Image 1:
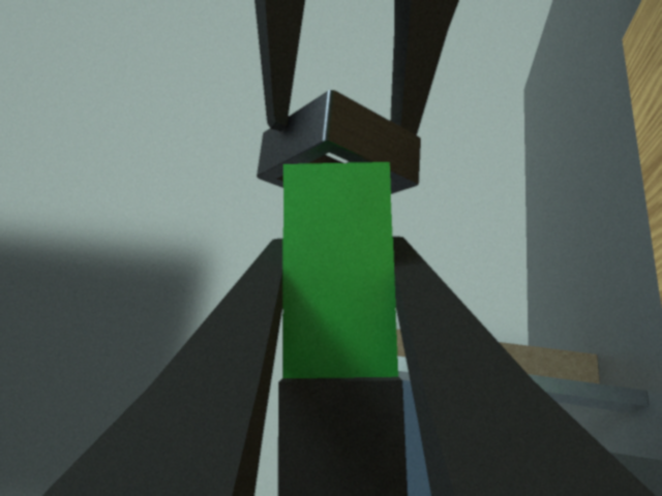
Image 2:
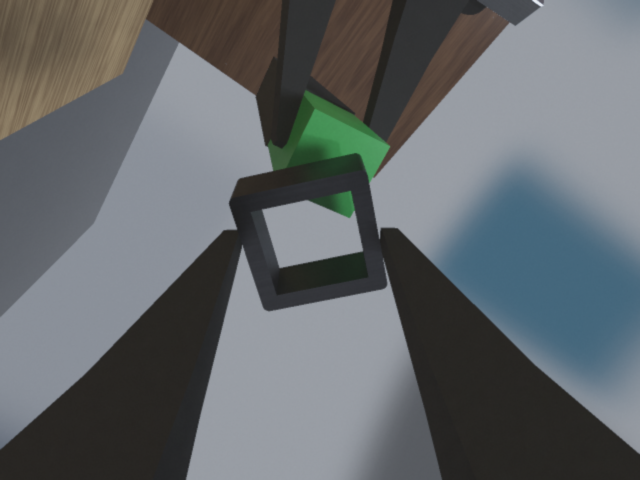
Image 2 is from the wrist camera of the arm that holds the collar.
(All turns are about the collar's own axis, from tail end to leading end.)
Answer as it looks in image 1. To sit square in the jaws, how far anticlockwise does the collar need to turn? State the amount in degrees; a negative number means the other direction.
12
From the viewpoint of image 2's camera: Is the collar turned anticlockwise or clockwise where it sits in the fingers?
Anticlockwise
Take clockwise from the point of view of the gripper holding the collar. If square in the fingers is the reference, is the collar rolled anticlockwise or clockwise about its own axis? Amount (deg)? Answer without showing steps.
12° anticlockwise
